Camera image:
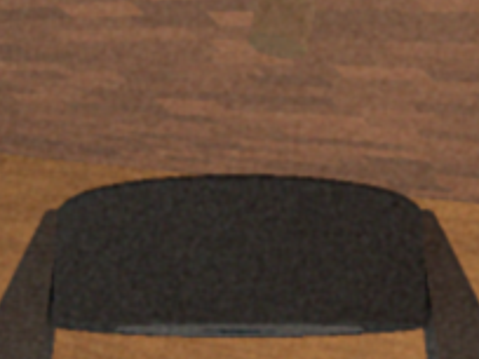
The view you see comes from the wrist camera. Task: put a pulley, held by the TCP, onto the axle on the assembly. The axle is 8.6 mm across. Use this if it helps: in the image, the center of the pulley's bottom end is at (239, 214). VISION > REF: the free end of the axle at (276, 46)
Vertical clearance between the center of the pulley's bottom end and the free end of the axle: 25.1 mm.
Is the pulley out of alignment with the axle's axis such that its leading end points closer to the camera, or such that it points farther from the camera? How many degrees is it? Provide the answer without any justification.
Farther, 1 degree
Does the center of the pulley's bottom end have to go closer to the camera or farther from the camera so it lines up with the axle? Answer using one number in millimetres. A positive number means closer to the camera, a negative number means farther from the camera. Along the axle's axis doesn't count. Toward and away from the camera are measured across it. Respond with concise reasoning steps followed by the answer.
Leading end at (239, 214), axle at (276, 46)
Gap along the axis ≈ 25.1 mm
Pushed straight on, it lands at (280, 47)
Its miss has a component of 0.6 px closer to the camera
Scale that way ≈ 2.59 px/mm
Offset = 0.6 / 2.59 = 0.2 mm
=> -0.2
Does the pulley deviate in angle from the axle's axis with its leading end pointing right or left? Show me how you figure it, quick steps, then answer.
Leading end at (239, 214)
10 mm back along its center line: (239, 287)
If it were straight, that would be at (221, 285)
The difference has a component of 17.5 px right
At about 7.46 px/mm, that's 17.5 / 7.46 = 2.3 mm
Its back end leans asin(2.3 / 10) = 13° that way, so its leading end points left
=> Left
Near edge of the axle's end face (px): (278, 35)
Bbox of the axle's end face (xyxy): [247, 33, 305, 59]
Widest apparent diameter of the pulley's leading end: 364 px
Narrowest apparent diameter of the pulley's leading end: 70 px
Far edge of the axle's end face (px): (273, 57)
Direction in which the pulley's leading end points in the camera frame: [0.00, -0.98, 0.22]
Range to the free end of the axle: 12.1 cm
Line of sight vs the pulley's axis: 79 degrees
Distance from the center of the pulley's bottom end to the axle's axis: 0.7 mm
